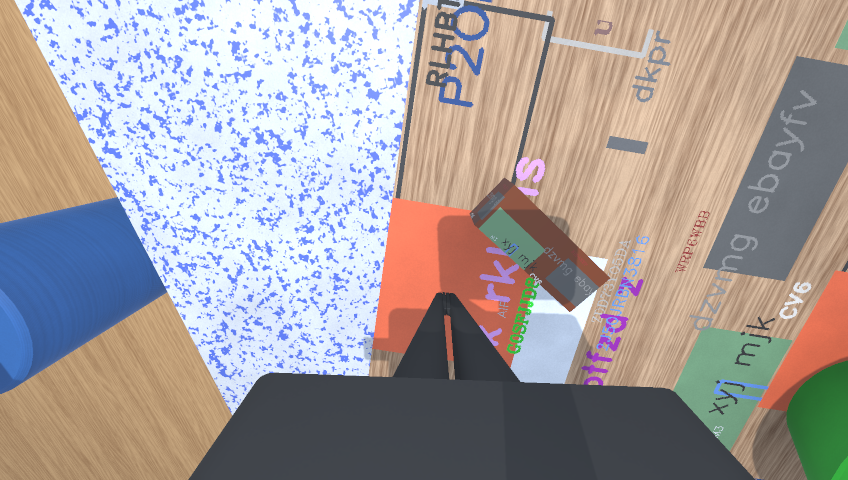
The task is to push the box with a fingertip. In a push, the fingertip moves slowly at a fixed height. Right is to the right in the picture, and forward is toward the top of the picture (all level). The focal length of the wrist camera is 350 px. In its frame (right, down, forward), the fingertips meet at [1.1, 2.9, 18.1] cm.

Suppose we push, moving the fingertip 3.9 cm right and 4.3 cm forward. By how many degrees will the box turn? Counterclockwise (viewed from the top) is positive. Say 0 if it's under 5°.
-39

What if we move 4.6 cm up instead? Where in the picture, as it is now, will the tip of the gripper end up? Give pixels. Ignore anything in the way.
[449, 348]

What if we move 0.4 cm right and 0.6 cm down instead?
[451, 290]

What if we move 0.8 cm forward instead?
[445, 281]
